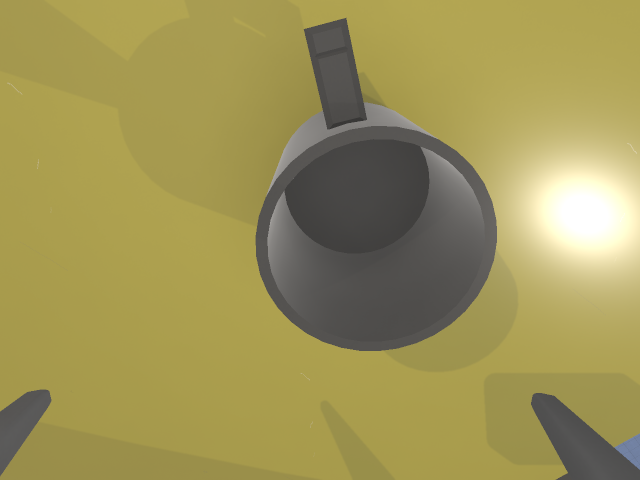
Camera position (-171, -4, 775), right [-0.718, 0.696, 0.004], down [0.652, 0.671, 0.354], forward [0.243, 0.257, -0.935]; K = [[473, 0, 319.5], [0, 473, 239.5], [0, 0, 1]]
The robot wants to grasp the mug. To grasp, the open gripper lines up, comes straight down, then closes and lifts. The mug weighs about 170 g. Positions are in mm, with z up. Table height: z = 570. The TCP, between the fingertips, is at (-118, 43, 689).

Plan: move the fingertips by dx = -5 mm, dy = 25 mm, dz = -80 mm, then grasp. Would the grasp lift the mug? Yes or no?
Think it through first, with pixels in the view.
Open fingertips: (219, 289) and (493, 291)
Their height above the table: 38 mm
Way in: clear.
The fingers overlap it by 39 mm from their tips.
They meet a corner or a slope.
That's too steep for friction to hold.
Answer: No

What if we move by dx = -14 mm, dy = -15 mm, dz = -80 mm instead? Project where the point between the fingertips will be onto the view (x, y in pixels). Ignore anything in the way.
(301, 207)

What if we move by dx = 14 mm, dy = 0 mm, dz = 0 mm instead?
(248, 432)

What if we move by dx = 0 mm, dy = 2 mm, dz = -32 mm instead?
(303, 328)

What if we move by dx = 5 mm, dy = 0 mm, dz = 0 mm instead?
(276, 410)

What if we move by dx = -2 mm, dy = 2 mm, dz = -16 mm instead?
(305, 356)

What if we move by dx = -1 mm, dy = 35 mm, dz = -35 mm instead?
(380, 387)
